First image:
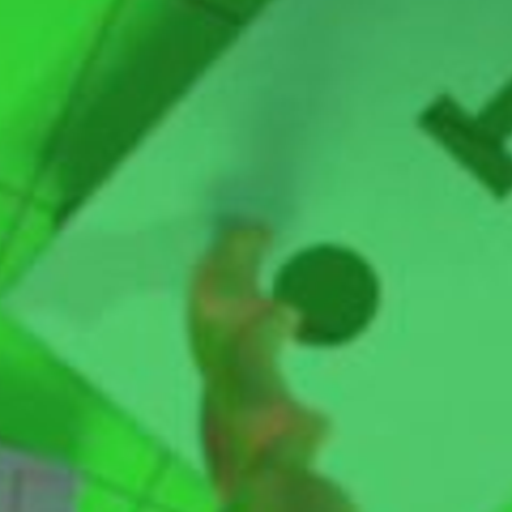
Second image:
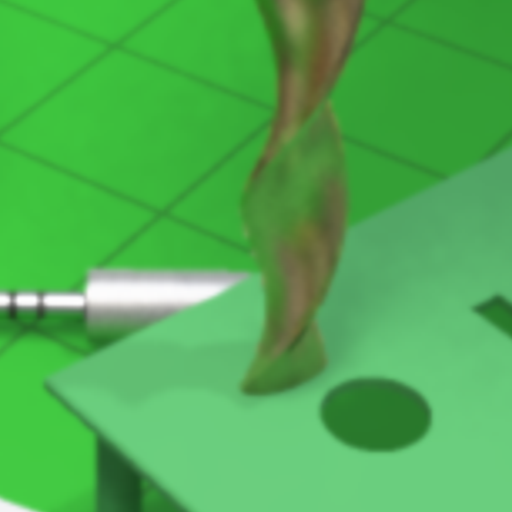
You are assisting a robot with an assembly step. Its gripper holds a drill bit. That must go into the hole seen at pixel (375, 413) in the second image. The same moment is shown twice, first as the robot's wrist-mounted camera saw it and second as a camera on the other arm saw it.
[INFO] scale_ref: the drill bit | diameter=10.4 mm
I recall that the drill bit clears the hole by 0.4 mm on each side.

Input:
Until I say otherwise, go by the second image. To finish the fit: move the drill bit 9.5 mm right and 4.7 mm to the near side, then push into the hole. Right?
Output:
Yes. It's already straight, so go ahead.
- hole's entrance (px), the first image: (325, 296)
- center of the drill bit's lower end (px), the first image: (229, 258)
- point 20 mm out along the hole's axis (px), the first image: (348, 363)
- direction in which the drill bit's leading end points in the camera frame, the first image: [-0.01, -0.37, 0.93]
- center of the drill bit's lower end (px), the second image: (283, 374)
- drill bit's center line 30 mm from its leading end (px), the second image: (299, 131)
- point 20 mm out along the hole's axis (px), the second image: (392, 256)
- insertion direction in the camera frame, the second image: [0.00, 0.73, 0.68]
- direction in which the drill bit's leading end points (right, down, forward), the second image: [0.00, 0.73, 0.68]
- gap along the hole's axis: 0.2 mm
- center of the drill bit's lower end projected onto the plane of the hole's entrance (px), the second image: (283, 375)
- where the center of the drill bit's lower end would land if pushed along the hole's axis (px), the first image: (229, 258)

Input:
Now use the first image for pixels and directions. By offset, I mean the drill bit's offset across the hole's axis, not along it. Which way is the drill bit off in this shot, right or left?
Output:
It's off to the left.
